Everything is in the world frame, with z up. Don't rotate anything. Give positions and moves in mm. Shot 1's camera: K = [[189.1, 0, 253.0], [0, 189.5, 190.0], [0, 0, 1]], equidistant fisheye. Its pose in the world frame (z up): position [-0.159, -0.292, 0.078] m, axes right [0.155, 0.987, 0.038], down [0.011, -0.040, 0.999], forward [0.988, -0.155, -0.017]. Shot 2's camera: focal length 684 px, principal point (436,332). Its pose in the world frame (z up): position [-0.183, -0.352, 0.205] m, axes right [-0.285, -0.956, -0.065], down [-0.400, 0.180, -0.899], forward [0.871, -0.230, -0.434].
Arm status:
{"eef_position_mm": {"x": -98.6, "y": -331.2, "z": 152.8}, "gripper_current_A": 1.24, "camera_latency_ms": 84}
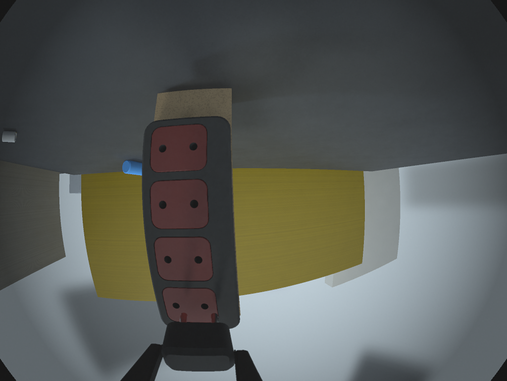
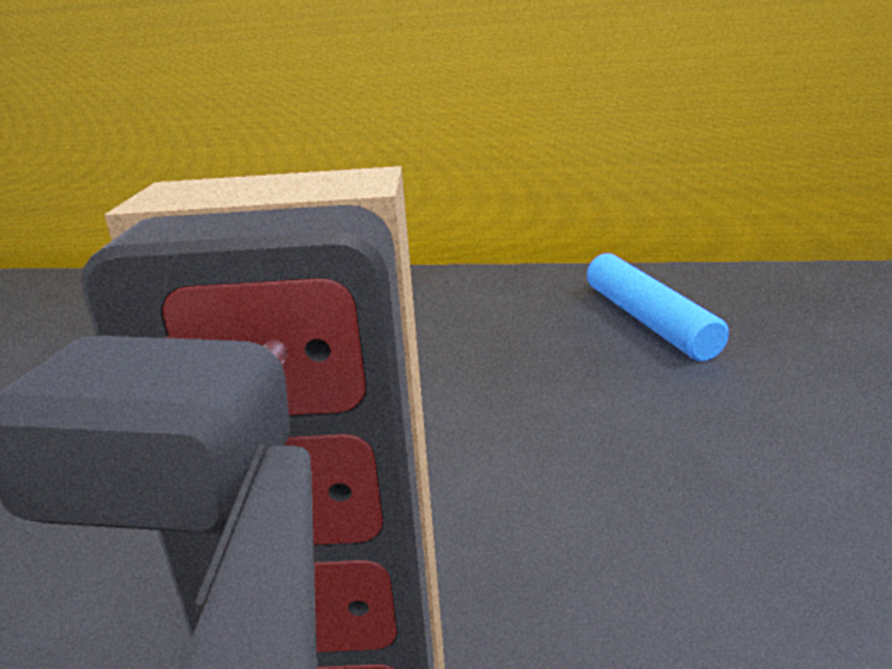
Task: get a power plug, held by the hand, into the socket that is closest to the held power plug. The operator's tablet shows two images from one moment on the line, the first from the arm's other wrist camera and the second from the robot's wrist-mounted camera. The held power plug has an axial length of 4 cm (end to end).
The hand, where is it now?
{"x": -98.6, "y": -331.2, "z": 152.8}
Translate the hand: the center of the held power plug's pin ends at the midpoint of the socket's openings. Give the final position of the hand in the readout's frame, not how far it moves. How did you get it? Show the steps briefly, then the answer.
Now at {"x": -98.6, "y": -331.2, "z": 152.8}
Move by {"x": 2.8, "y": -7.0, "z": -3.8}
x: -98.6 + 2.8 = -95.8
y: -331.2 - 7.0 = -338.2
z: 152.8 - 3.8 = 149.0
Answer: {"x": -95.8, "y": -338.2, "z": 149.0}
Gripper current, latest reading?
1.24 A
